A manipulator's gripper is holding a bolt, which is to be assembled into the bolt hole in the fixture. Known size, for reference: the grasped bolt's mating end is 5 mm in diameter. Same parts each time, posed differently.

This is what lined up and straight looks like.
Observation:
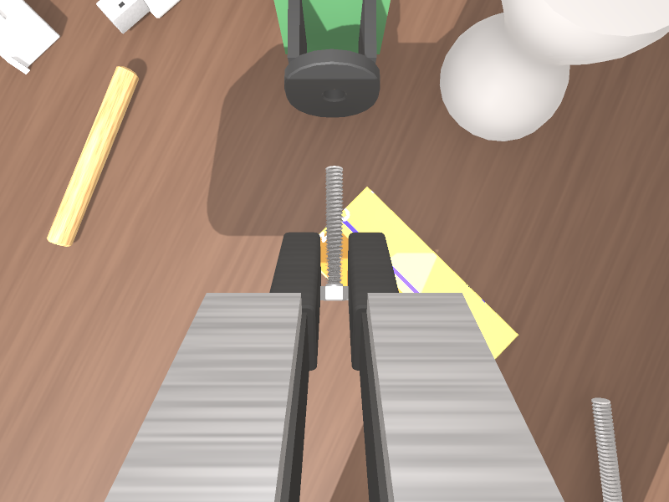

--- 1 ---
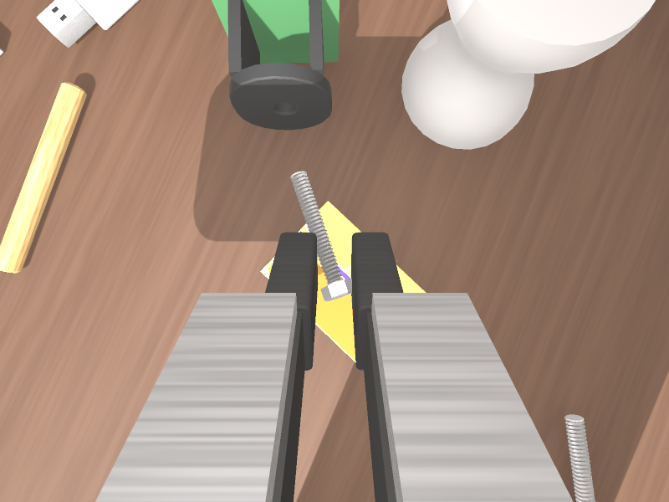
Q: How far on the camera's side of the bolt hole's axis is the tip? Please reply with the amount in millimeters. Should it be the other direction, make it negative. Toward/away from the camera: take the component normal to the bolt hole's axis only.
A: -6.5
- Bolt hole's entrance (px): [285, 109]
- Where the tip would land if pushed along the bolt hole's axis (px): [297, 119]
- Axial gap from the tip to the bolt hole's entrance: 16.2 mm

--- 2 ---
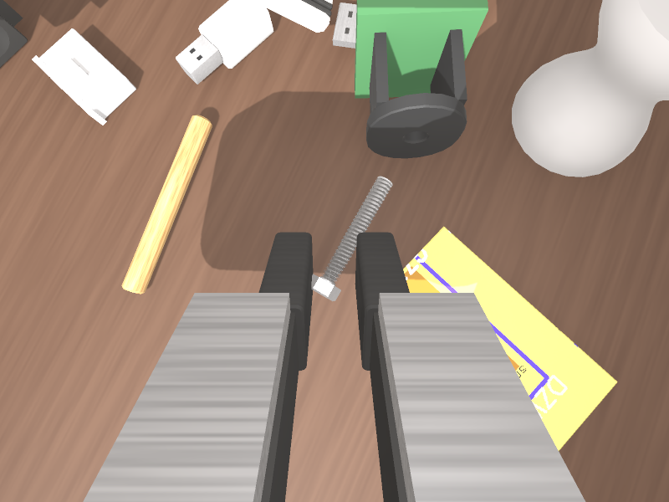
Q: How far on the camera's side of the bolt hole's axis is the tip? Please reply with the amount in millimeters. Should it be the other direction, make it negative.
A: -0.6
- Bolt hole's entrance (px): [415, 137]
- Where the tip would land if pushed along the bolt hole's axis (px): [383, 141]
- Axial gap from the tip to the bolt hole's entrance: 11.7 mm
